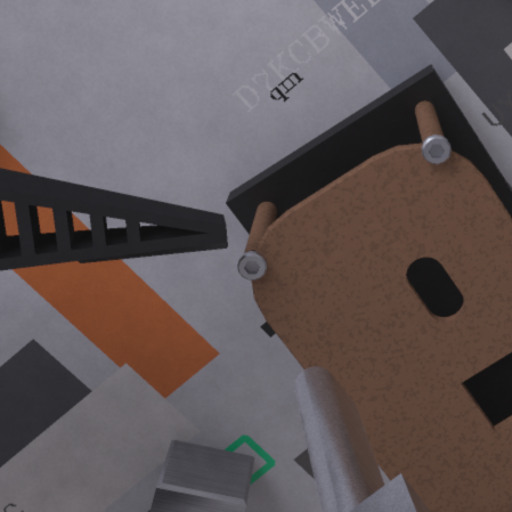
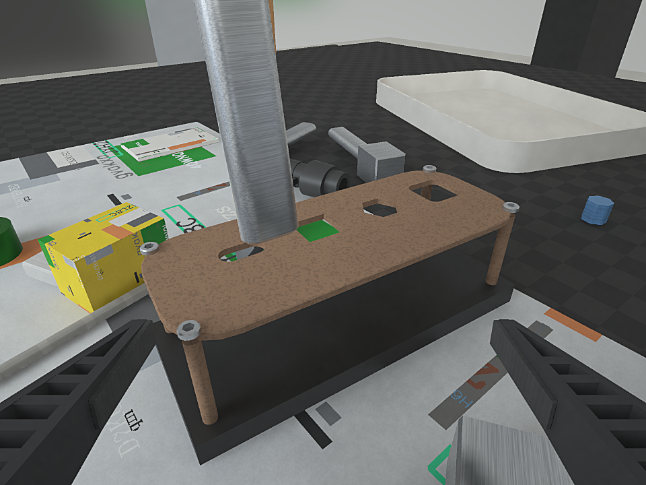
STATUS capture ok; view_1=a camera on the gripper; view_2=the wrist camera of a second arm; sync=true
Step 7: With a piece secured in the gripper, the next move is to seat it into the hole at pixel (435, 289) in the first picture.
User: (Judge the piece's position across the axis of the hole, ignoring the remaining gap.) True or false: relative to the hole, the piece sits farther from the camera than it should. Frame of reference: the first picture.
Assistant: True

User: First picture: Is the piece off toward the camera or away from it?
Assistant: away

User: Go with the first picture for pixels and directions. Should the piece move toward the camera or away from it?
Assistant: toward

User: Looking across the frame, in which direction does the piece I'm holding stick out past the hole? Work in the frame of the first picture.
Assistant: To the left.

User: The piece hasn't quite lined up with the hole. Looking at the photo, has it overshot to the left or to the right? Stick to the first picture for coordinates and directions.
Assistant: It has overshot to the left.

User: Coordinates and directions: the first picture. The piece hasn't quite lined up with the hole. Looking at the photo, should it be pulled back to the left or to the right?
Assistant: It should be pulled back to the right.

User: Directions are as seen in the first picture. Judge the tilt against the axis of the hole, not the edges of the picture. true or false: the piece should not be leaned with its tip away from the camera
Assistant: true

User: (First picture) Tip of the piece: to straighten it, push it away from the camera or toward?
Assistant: Toward

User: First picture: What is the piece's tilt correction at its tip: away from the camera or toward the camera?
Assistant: The tip needs 5.4° toward the camera.

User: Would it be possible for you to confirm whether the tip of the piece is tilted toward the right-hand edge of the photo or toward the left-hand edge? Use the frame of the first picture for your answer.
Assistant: It is tilted toward the left-hand edge.

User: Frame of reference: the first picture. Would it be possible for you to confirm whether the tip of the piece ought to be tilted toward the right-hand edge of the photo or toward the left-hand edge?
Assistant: It ought to be tilted toward the right-hand edge.
